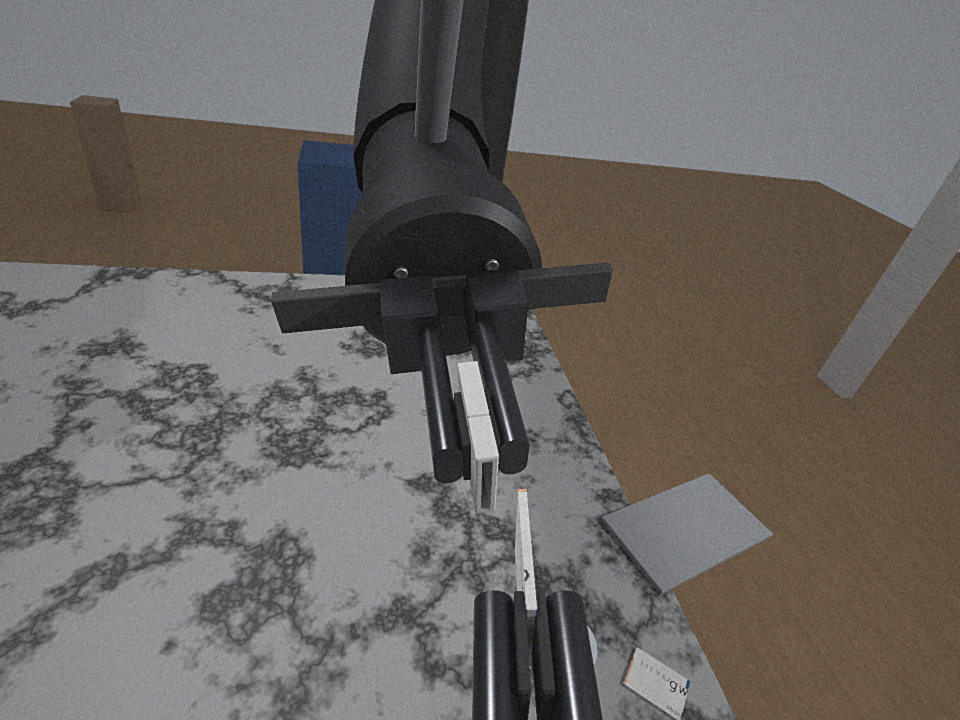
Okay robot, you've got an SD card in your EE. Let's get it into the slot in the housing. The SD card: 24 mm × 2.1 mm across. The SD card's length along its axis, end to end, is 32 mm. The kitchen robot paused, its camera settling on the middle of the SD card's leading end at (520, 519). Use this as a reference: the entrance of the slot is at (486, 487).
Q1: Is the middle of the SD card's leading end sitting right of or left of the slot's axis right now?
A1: Right

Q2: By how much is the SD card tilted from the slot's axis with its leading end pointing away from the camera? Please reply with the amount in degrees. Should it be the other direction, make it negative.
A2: 12.4

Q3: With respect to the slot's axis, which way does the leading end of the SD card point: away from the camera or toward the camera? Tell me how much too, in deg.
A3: Away, 12.4°

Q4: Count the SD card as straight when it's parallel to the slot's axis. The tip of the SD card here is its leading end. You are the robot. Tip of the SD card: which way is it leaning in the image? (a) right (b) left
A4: a

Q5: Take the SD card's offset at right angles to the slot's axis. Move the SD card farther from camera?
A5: No

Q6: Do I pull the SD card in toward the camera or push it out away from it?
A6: Pull it in toward the camera, 2.0 mm.
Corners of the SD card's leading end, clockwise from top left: (518, 488), (526, 488), (522, 548), (514, 548)
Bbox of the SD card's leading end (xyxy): [514, 488, 526, 548]
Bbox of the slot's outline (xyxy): [480, 461, 493, 510]
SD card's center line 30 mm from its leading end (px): (528, 631)
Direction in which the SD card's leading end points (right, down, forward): [0.00, -0.56, 0.83]
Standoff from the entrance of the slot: 10.5 mm
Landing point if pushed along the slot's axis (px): (512, 485)
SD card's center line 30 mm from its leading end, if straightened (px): (549, 641)
